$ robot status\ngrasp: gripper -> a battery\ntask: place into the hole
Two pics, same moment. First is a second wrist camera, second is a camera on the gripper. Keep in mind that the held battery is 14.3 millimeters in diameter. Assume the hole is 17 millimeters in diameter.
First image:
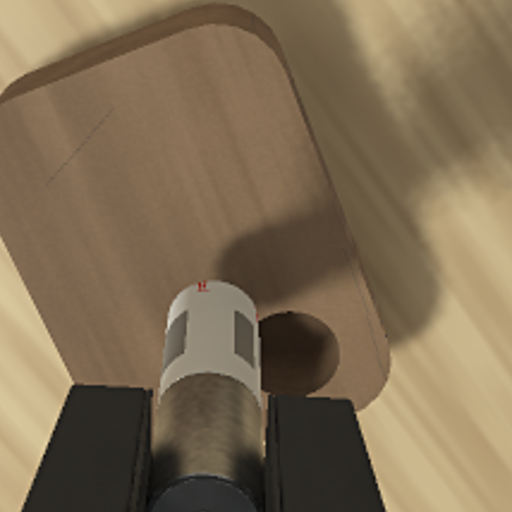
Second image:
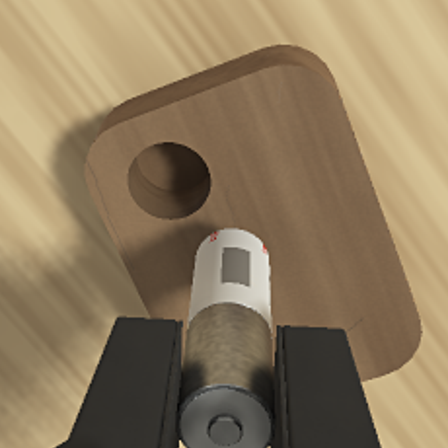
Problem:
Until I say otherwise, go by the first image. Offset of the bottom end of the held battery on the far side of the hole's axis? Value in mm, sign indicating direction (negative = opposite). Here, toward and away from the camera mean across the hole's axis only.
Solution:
-12.8
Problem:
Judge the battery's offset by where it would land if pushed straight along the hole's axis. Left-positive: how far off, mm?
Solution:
12.5 mm
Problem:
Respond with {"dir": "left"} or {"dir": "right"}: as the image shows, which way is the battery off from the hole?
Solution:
{"dir": "left"}
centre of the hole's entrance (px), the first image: (289, 355)
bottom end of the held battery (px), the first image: (213, 320)
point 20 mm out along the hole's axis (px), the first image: (295, 421)
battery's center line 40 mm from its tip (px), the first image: (206, 473)
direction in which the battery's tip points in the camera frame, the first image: [0.08, -0.38, 0.92]
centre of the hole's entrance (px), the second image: (169, 181)
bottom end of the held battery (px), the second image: (232, 260)
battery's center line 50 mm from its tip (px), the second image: (225, 427)
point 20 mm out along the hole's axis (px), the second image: (159, 224)
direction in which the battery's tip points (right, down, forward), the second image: [0.08, -0.38, 0.92]
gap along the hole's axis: 10.4 mm
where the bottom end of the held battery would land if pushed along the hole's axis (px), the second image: (233, 236)
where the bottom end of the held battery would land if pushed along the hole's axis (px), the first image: (214, 290)
